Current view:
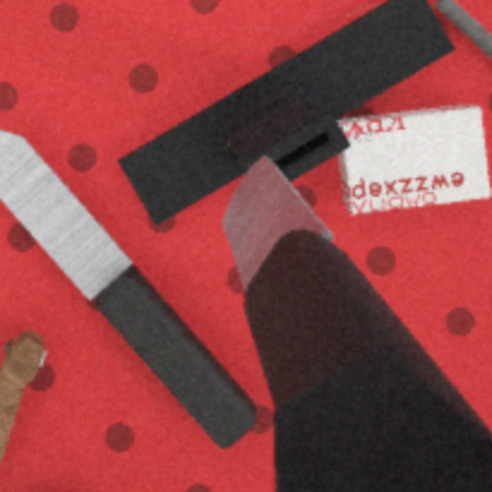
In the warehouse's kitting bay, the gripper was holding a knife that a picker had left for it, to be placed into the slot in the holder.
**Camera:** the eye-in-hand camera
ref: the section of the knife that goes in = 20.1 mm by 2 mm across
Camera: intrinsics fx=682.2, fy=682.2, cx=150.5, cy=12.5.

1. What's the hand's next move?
Twist the knife 26.7° clockwise, as seen from its back end. Move the knife 15.9 mm right and 5.7 mm up in the image. Then guide it straight in.
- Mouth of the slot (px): (296, 155)
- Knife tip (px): (242, 183)
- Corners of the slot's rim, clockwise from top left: (261, 170), (326, 132), (331, 141), (266, 179)
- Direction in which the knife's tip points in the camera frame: [0.00, 0.00, 1.00]
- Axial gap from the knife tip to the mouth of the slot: 7.5 mm
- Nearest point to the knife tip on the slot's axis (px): (302, 161)
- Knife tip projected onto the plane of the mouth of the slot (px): (238, 176)
